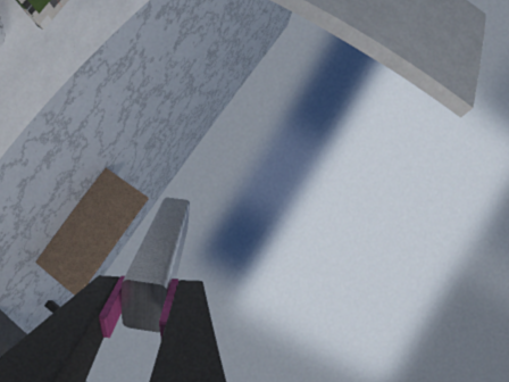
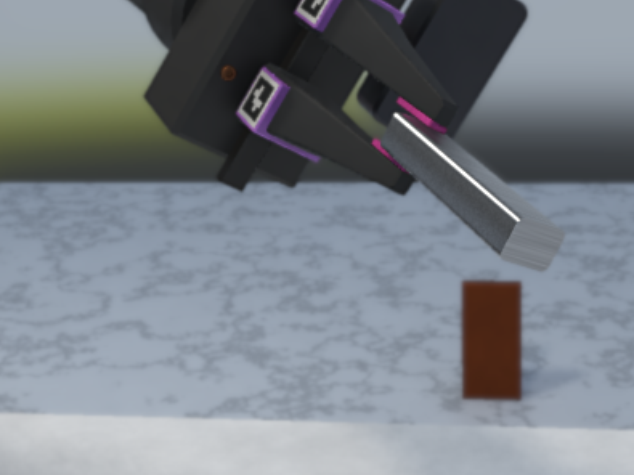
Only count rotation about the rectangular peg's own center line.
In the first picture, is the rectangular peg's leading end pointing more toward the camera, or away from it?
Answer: away
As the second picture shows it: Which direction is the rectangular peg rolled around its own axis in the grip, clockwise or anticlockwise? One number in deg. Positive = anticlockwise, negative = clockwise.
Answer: 7
